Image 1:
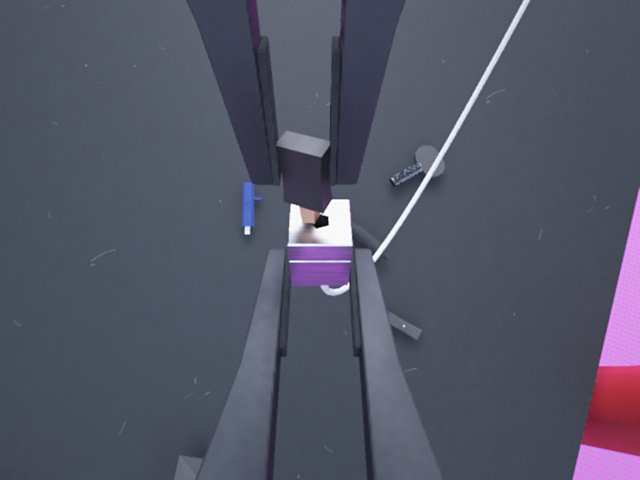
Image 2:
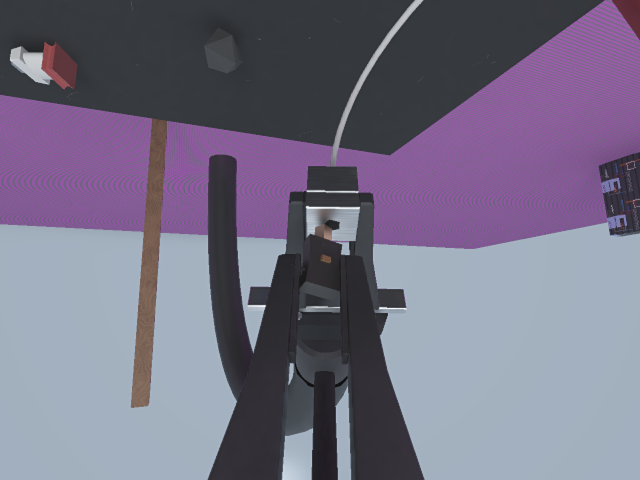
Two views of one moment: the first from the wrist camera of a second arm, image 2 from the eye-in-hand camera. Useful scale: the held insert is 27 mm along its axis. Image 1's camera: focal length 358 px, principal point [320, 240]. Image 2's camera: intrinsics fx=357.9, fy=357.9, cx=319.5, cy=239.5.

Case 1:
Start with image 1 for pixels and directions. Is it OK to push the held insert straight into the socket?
No. Swing the held insert's rear end 2.1 degrees right, pivoting on its tip. Twist it 24.6 degrees counterclockwise, as seen from its rear end. Move the held insert 3.3 mm right. Then push it straight in.
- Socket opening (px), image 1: [319, 220]
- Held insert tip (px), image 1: [309, 216]
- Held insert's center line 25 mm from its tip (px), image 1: [303, 150]
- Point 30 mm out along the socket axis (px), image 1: [320, 141]
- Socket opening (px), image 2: [331, 225]
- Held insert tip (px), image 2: [323, 229]
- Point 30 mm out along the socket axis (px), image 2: [332, 293]
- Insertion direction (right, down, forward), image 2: [0.01, -0.78, 0.63]
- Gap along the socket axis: 2.1 mm
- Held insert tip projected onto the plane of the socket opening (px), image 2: [323, 225]
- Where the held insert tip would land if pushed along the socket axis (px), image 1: [309, 221]
